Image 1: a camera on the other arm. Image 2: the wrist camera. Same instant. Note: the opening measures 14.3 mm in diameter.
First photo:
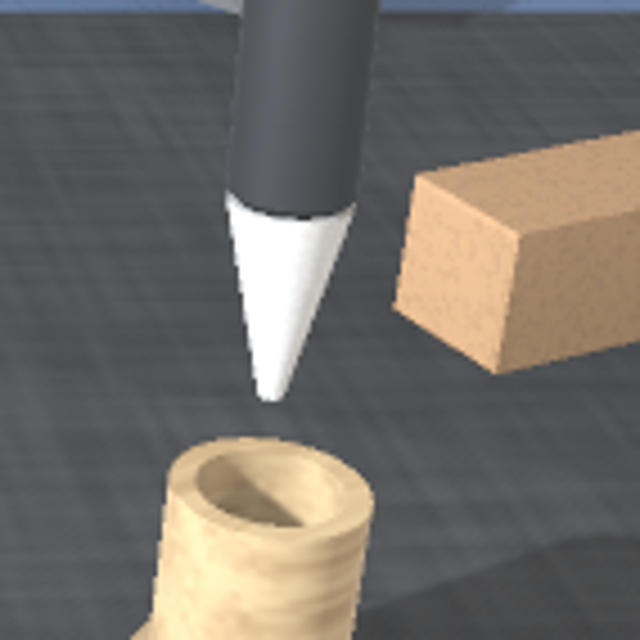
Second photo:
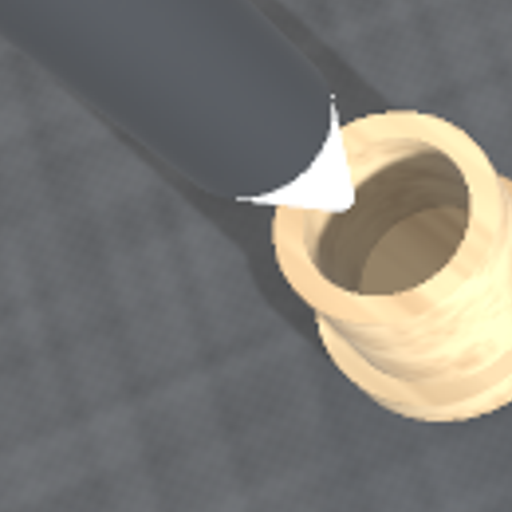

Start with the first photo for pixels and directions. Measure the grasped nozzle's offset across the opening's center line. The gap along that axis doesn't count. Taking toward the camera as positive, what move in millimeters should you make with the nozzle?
1.6 mm
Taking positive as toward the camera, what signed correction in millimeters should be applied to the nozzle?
+1.6 mm
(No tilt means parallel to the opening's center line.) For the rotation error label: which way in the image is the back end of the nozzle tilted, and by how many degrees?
Left, 2°
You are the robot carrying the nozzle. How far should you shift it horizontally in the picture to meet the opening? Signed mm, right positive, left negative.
+1.2 mm
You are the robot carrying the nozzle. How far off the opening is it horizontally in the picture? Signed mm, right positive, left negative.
-1.2 mm
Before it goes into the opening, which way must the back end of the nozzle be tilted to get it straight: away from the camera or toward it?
The back end must be tilted 3° toward the camera.
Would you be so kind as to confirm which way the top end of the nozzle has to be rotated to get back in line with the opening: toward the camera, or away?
Toward
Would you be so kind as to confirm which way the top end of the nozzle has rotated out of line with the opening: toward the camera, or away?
Away
